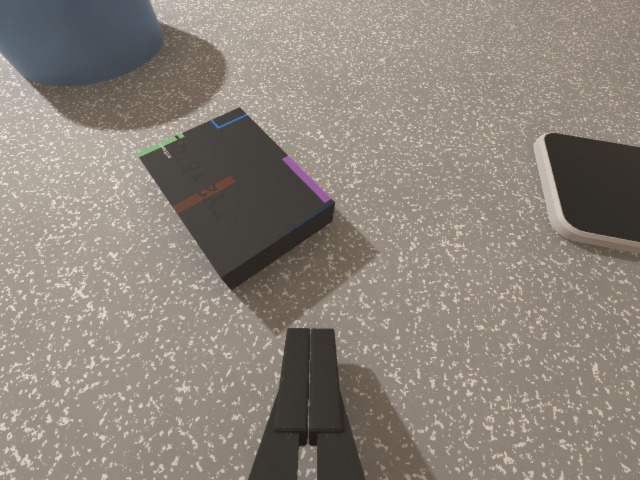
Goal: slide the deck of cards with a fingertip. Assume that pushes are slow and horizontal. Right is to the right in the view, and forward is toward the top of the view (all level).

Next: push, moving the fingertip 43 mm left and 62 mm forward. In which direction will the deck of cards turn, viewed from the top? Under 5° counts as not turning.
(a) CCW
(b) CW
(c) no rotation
b
